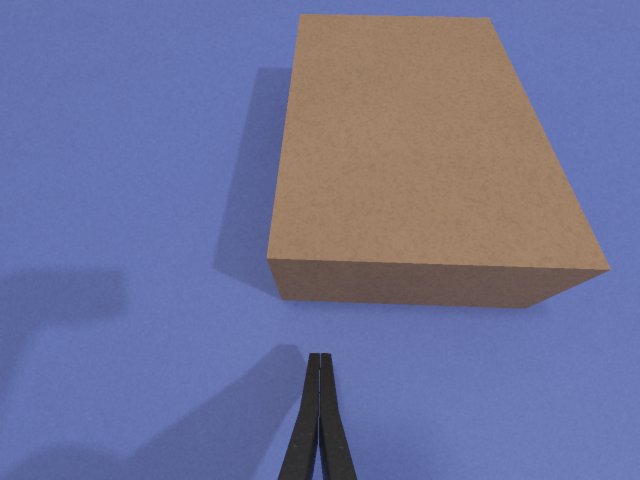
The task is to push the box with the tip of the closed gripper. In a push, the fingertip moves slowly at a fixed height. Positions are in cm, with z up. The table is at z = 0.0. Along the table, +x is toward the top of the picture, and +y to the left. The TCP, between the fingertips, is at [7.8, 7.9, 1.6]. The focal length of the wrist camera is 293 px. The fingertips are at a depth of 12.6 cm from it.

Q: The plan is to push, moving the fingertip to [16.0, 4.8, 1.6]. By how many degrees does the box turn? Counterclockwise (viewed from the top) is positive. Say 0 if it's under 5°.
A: 0
